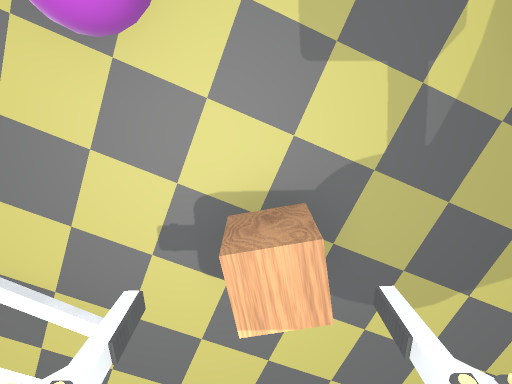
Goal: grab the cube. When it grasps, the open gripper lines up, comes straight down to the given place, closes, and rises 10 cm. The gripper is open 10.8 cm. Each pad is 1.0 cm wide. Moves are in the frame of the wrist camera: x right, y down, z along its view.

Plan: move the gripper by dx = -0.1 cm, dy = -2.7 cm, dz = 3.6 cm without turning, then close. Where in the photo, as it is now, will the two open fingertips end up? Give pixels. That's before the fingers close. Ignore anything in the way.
(167, 232) and (348, 228)

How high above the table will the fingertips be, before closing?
2.3 cm

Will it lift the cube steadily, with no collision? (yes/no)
yes

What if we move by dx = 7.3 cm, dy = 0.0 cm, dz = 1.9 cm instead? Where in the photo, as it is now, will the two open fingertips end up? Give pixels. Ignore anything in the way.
(294, 286) and (495, 282)

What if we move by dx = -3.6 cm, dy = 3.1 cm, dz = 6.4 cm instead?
(128, 310) and (284, 307)
